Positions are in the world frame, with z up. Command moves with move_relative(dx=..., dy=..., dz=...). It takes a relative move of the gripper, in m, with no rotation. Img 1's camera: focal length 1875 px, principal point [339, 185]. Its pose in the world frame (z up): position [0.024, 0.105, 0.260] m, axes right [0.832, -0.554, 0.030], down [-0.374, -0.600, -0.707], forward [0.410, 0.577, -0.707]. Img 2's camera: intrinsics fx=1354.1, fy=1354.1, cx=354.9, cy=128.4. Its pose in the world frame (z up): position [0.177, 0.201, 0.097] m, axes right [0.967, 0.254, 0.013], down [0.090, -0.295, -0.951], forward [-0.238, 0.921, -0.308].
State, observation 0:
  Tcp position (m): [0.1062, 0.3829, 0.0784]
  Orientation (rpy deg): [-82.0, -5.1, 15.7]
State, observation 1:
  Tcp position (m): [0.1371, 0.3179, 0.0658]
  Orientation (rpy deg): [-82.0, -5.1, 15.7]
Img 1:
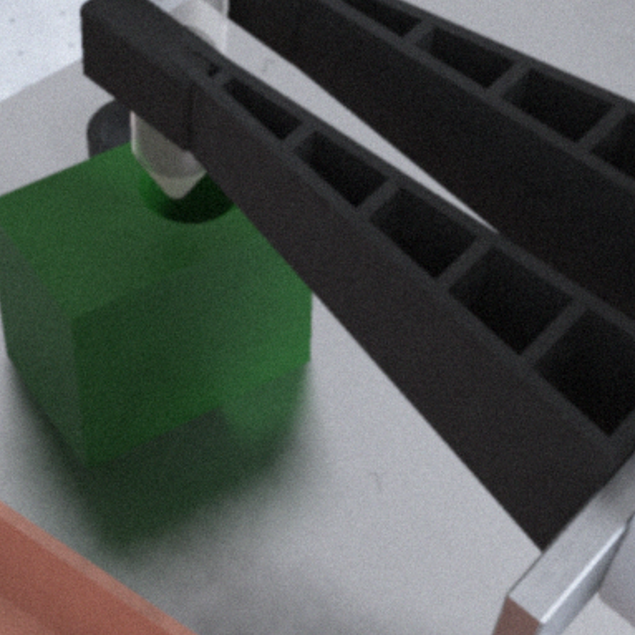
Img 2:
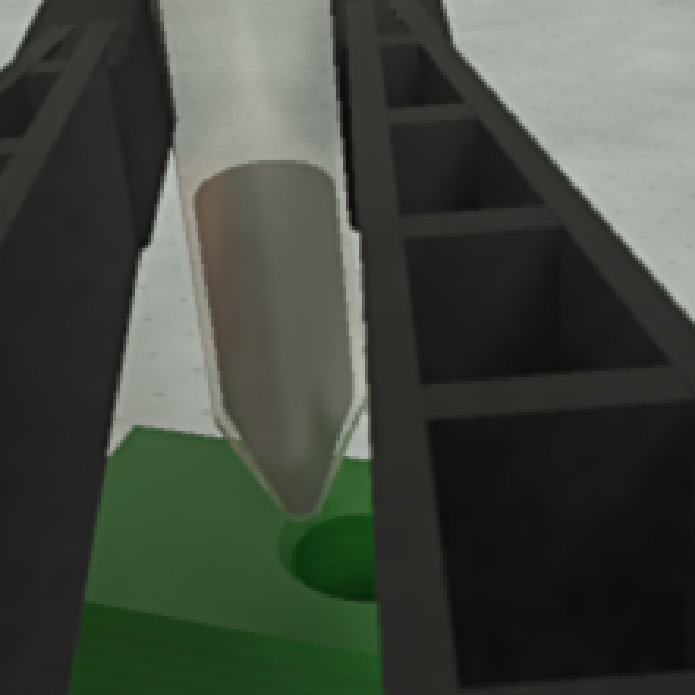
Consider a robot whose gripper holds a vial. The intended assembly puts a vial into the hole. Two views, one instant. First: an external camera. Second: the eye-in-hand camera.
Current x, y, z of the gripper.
[0.1371, 0.3179, 0.0658]
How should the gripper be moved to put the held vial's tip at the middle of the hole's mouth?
move_relative(dx=0.0062, dy=0.0051, dz=-0.0066)
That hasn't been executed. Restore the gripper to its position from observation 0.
move_relative(dx=-0.0309, dy=0.0650, dz=0.0126)
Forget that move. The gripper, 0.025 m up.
move_relative(dx=0.0000, dy=0.0000, dz=0.0250)
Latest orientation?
[-82.0, -5.1, 15.7]
